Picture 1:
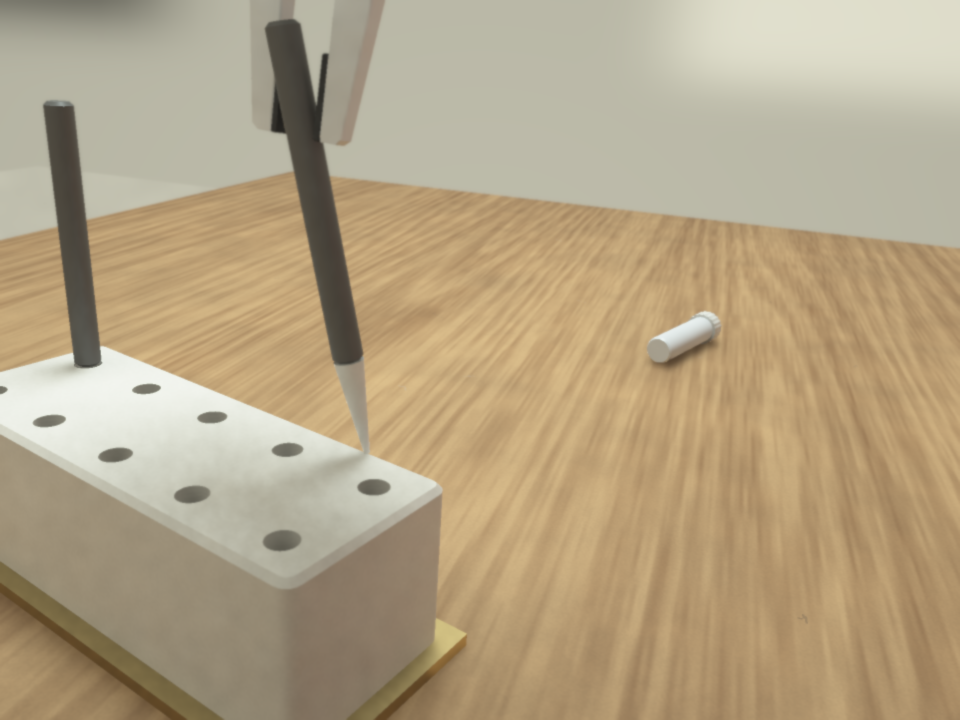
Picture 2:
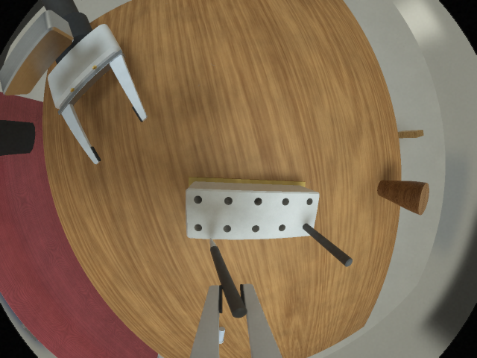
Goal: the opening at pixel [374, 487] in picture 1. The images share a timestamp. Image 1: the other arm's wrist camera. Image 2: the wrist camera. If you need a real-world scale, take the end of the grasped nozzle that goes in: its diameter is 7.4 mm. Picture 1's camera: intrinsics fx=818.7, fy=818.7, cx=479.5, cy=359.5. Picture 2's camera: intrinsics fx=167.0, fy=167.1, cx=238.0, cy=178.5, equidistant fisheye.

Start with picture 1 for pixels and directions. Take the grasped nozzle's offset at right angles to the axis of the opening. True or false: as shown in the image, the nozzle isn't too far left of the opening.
False

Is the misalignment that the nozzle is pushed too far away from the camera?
Yes

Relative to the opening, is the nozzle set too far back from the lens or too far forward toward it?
Too far back from the lens, 16.8 mm.

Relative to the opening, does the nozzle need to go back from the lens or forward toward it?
Forward toward the lens, 16.8 mm.

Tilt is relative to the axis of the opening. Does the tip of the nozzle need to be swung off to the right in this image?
No.

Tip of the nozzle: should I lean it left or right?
Left.

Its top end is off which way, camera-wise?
Away from the camera.
